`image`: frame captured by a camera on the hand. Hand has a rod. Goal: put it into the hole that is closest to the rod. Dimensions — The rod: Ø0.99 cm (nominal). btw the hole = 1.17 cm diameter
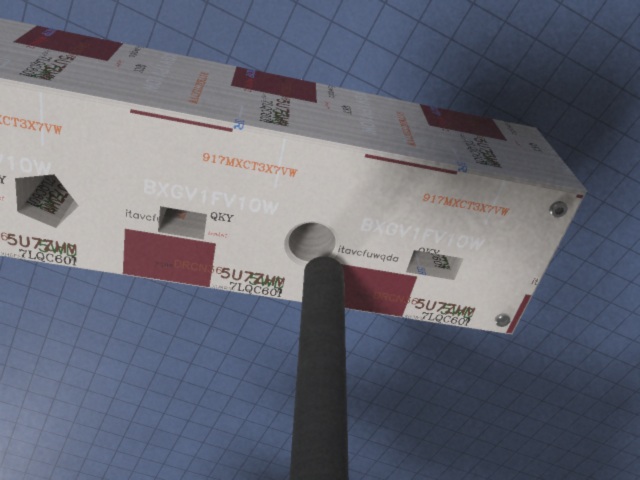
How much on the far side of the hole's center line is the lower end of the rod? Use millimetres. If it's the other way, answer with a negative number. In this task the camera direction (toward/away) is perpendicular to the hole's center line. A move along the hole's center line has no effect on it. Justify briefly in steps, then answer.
Tip at [323, 272], hole at [312, 244]
Gap along the axis ≈ 3.6 mm
Pushed straight in, it lands at [323, 264]
Its miss has a component of 19.6 px further from the camera
Scale that way ≈ 3.29 px/mm
Offset = 19.6 / 3.29 = 6.0 mm
So: 6.0

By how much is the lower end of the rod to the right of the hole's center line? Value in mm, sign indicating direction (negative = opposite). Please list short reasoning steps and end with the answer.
Tip at [323, 272], hole at [312, 244]
Gap along the axis ≈ 3.6 mm
Pushed straight in, it lands at [323, 264]
Its miss has a component of 10.7 px to the right
Scale that way ≈ 4.01 px/mm
Offset = 10.7 / 4.01 = 2.7 mm
So: 2.7

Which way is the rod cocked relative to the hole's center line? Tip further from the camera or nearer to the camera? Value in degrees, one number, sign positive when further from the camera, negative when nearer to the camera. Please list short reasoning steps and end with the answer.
Tip at [323, 272]
50 mm back along its center line: [319, 439]
If it were straight, that would be at [332, 441]
The difference has a component of 1.4 px nearer to the camera
At about 3.66 px/mm, that's 1.4 / 3.66 = 0.4 mm
Its tail end leans asin(0.4 / 50) = 0° that way
So: 0

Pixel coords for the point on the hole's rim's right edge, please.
[335, 244]

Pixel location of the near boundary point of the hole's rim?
[311, 224]

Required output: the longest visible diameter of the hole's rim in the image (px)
47

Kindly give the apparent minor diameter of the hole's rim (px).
39

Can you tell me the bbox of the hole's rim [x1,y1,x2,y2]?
[288, 224, 335, 264]

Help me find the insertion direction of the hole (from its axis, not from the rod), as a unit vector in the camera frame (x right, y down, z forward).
[-0.02, -0.55, 0.83]

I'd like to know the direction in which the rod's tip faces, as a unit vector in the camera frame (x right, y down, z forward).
[0.02, -0.55, 0.84]

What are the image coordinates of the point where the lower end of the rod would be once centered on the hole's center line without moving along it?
[312, 253]

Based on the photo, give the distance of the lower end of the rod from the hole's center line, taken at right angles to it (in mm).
6.5
